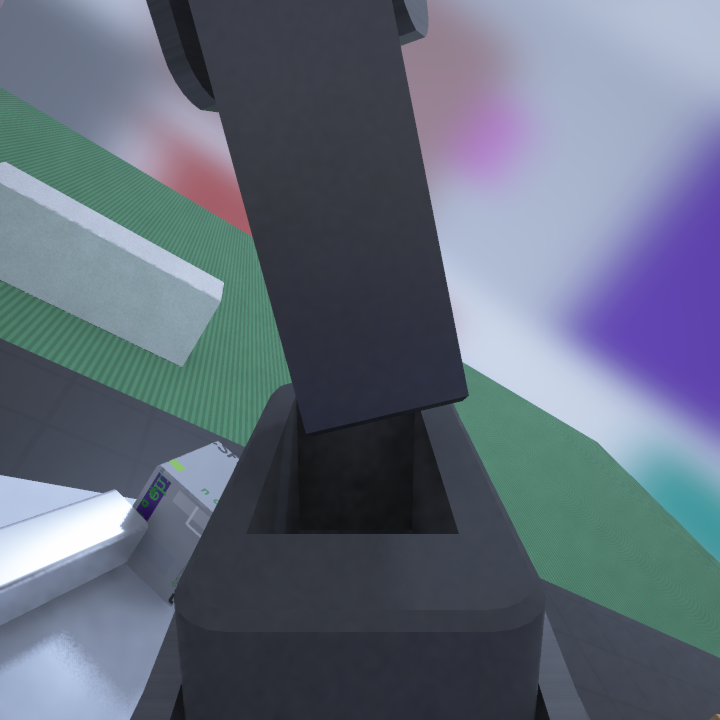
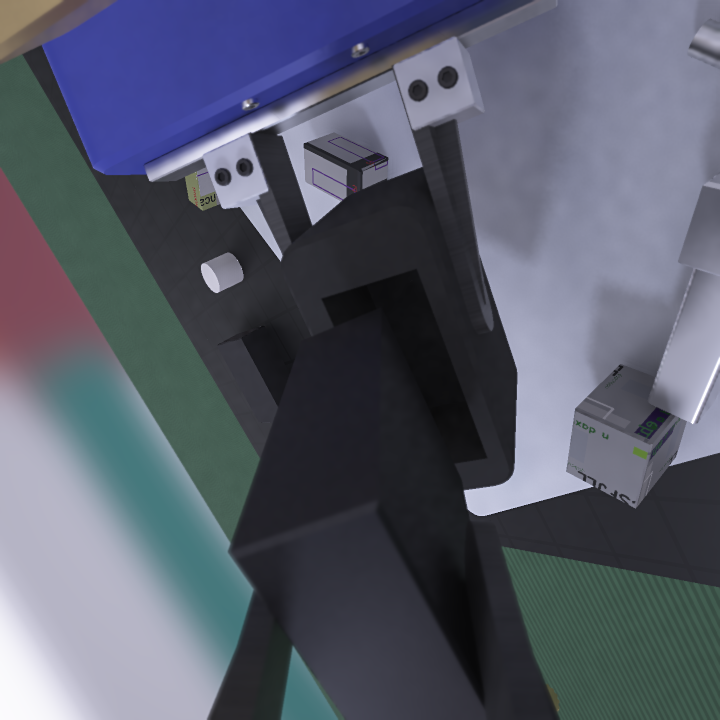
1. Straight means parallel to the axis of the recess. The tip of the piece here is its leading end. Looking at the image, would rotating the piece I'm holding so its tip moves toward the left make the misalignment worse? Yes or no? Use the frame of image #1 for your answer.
No

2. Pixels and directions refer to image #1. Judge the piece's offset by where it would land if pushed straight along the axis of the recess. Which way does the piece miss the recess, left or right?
right

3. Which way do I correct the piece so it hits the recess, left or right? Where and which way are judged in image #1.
left

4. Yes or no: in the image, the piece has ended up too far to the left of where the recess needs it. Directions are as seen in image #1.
No
